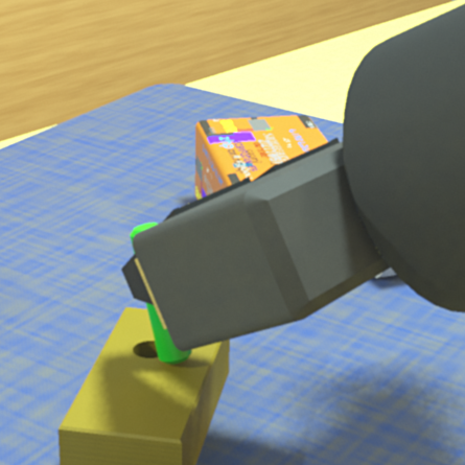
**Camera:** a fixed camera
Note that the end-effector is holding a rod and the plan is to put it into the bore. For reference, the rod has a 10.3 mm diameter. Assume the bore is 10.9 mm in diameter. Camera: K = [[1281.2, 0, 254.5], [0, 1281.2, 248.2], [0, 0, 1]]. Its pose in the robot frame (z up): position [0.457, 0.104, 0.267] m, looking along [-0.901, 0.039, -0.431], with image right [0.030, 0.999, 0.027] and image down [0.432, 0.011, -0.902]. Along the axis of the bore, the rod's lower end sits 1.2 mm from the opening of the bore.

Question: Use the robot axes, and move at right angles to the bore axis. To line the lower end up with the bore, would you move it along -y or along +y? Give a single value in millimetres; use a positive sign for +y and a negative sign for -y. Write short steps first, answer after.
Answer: Move right ≈ -7.9 mm, along [-0.04, 1.00, 0.00]
Move to the far side ≈ 8.3 mm, along [-1.00, -0.04, 0.00]
y: -7.9 × 1.0 + 8.3 × -0.04 = -8.2 mm
Answer: -8.2
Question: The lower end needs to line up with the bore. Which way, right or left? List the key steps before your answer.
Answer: Lower end at [176, 359], bore at [150, 349]
Gap along the axis ≈ 1.2 mm
Pushed straight in, it lands at [176, 362]
Its miss has a component of 26.0 px right
Scale that way ≈ 3.3 px/mm
Offset = 26.0 / 3.3 = 7.9 mm
Answer: left
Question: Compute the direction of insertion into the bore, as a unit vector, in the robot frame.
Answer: [0.00, 0.00, -1.00]
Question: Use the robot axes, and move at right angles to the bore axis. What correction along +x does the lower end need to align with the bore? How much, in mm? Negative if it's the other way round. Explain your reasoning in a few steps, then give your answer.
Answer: Move right ≈ -7.9 mm, along [-0.04, 1.00, 0.00]
Move to the far side ≈ 8.3 mm, along [-1.00, -0.04, 0.00]
x: -7.9 × -0.04 + 8.3 × -1.0 = -8.0 mm
Answer: -8.0
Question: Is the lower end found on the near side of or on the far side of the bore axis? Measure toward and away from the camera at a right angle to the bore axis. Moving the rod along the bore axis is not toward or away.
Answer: near side
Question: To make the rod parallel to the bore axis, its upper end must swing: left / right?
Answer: right
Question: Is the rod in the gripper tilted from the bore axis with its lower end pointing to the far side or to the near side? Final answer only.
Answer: near side
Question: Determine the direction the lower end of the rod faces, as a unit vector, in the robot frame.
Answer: [0.18, 0.22, -0.96]
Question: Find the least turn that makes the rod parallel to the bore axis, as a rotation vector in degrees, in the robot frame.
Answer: [-13, 10, 0]
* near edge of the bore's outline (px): [150, 358]
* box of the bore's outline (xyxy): [132, 340, 168, 358]
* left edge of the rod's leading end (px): [164, 362]
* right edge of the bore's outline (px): [168, 349]
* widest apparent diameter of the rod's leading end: 24 px
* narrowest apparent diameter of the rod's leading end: 8 px
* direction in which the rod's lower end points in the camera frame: [0.20, 0.95, 0.26]
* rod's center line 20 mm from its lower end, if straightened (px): [176, 300]
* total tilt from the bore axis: 16°
